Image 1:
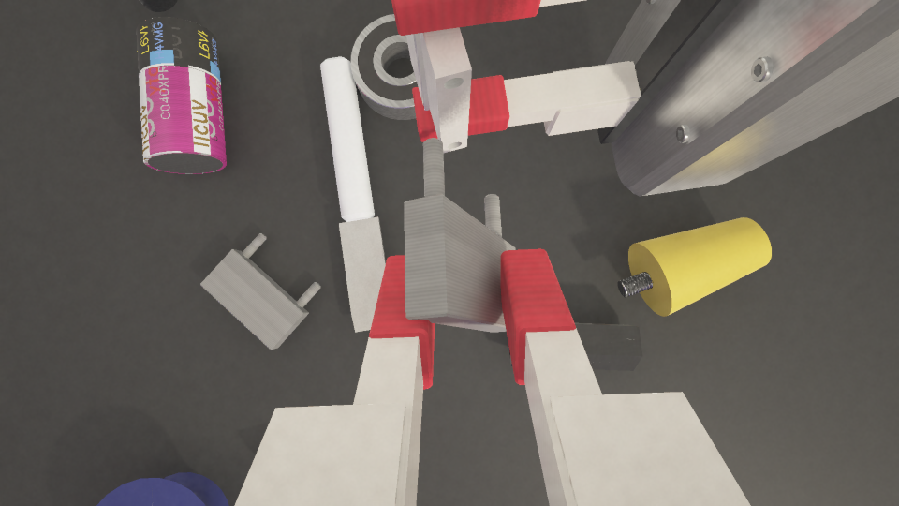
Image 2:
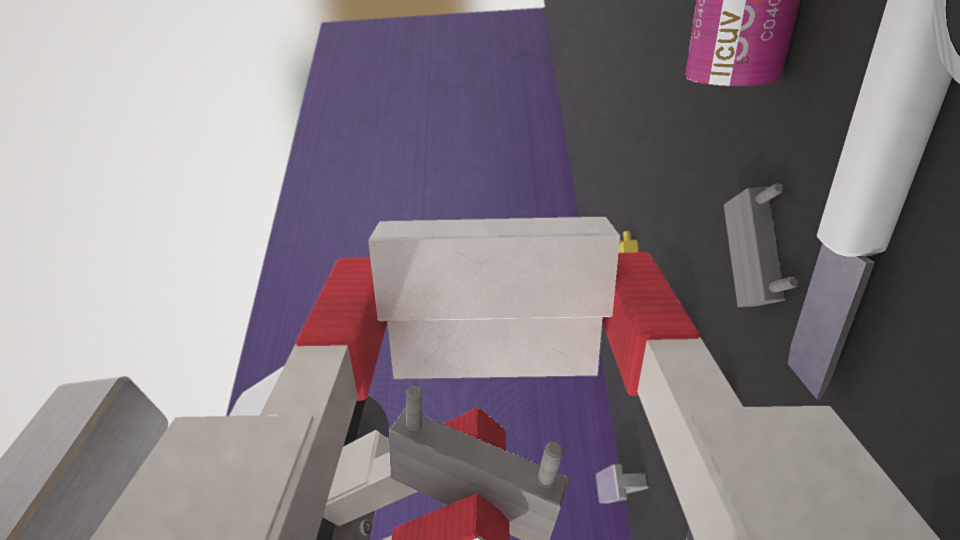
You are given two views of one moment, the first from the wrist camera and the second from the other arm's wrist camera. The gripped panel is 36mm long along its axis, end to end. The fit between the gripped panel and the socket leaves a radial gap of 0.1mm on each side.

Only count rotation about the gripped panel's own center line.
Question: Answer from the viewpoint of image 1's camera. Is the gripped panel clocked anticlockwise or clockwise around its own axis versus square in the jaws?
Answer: anticlockwise
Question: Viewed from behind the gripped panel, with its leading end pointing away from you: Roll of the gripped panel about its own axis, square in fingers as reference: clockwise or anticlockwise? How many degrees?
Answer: anticlockwise, 23°
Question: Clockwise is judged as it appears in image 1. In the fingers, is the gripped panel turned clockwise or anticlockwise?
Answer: anticlockwise
